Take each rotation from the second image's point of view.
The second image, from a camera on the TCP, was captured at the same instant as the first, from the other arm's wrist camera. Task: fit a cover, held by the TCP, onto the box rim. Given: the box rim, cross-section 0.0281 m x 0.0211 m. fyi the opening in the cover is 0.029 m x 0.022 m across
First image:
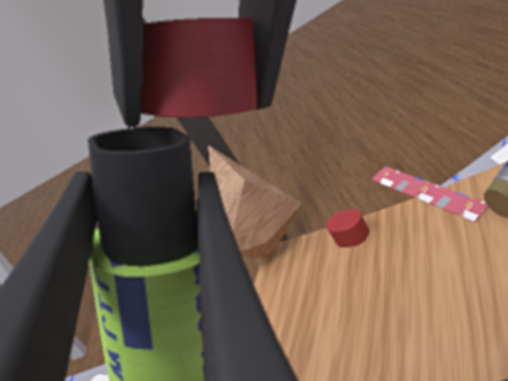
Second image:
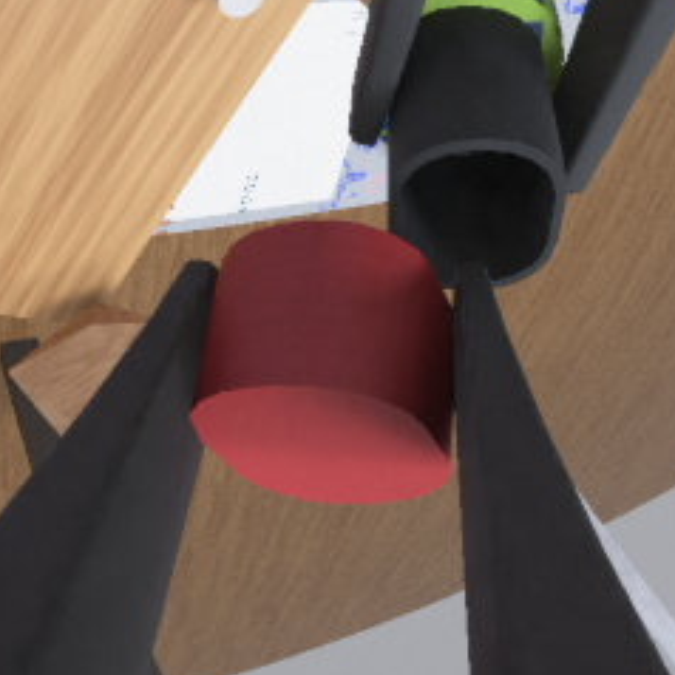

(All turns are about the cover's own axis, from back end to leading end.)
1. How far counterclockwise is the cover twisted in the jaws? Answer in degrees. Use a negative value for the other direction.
18.0
